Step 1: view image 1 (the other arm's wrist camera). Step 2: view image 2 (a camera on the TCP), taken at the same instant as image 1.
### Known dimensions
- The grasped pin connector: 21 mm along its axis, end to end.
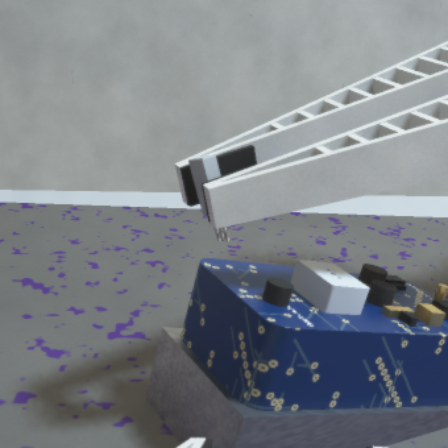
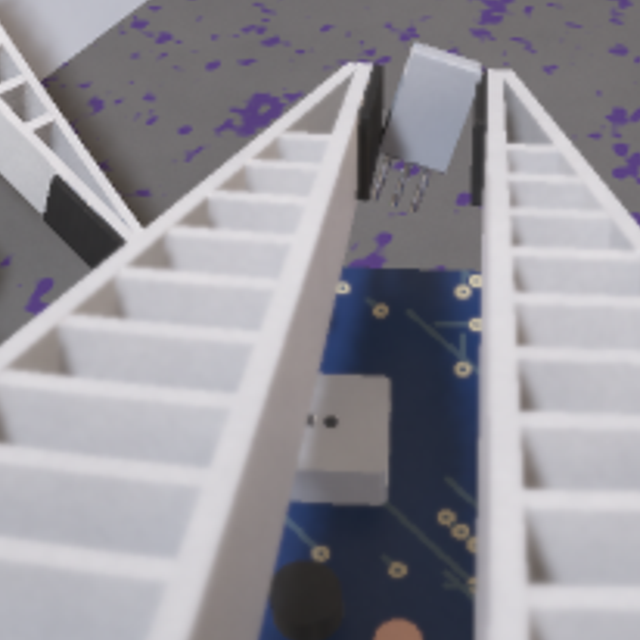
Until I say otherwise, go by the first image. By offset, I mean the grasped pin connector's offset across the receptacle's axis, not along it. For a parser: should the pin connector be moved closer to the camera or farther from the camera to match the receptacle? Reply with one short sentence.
It should be moved farther from the camera.
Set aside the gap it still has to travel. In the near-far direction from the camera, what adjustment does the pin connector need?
Move it farther from the camera.
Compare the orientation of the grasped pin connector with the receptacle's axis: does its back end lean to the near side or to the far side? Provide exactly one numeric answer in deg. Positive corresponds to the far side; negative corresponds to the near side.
1
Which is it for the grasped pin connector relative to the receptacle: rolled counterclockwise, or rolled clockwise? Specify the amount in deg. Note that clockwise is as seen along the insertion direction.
Clockwise, 2 deg
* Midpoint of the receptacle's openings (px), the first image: [333, 273]
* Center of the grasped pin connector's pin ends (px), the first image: [223, 240]
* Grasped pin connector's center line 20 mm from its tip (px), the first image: [202, 159]
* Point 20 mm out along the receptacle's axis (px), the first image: [357, 200]
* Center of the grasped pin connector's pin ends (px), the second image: [393, 204]
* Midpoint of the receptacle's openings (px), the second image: [308, 420]
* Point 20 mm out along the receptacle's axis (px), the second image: [298, 315]
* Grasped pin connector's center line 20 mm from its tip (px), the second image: [447, 60]
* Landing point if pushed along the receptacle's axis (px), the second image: [393, 219]
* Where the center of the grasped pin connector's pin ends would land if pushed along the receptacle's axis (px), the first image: [220, 251]
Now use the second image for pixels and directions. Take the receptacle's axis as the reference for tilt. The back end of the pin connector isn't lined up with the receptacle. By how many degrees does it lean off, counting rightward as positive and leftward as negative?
+20°
